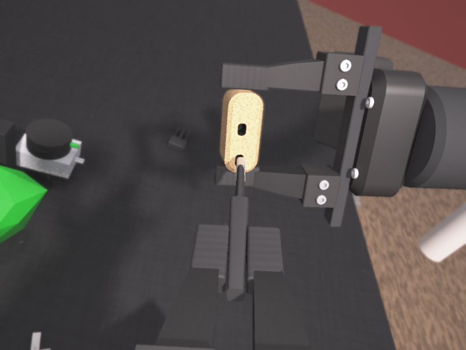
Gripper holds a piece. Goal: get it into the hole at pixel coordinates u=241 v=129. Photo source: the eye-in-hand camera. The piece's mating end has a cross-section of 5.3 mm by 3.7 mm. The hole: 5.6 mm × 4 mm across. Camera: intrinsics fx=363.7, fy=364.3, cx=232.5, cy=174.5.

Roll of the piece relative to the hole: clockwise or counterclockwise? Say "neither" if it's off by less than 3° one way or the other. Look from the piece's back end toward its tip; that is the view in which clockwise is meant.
Counterclockwise
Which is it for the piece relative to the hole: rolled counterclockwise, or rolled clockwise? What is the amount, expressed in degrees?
Counterclockwise, 6.7°
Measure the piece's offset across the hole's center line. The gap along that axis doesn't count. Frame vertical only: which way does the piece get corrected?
Toward the top
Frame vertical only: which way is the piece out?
Toward the bottom
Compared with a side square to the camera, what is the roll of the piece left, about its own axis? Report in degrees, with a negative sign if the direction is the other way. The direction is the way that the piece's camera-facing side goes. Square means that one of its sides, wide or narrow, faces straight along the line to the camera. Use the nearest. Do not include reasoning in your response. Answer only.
2.9
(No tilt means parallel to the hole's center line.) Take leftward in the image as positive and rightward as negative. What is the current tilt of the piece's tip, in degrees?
-13.0°
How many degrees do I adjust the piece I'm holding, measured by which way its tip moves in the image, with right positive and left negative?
-13.0°
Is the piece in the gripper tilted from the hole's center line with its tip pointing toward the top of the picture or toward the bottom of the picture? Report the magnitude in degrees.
Up, 11.5°
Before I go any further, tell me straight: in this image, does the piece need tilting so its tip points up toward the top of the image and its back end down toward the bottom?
No
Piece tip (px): (241, 162)
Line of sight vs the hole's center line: 19.6°
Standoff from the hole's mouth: 6.5 mm
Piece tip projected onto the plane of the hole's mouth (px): (238, 157)
